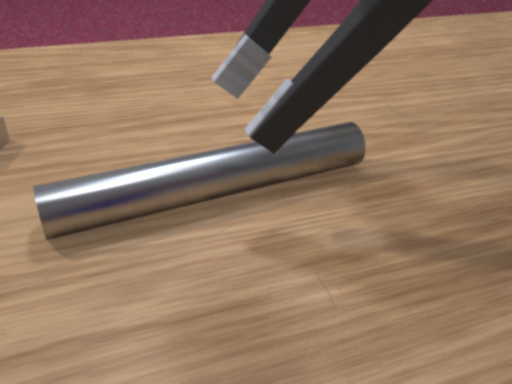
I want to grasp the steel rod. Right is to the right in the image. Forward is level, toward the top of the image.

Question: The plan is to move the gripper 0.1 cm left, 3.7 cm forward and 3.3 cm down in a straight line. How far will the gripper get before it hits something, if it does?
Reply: About 2.8 cm
